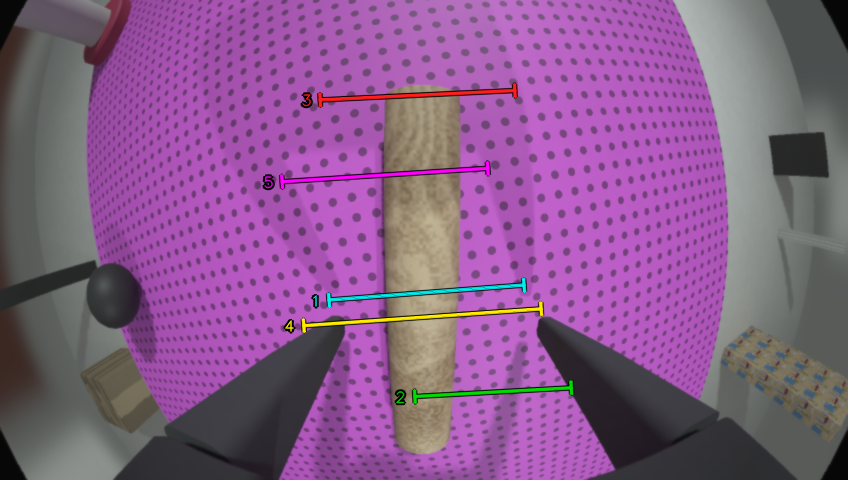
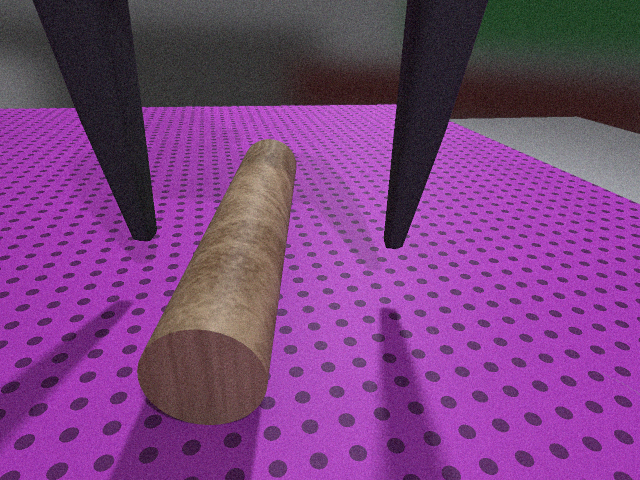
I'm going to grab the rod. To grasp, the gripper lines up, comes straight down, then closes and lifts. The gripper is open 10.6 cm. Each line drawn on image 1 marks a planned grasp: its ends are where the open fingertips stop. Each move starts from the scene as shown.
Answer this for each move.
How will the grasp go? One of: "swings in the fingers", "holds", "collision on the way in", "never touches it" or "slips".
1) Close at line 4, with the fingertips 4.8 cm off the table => never touches it
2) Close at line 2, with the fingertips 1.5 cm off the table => collision on the way in
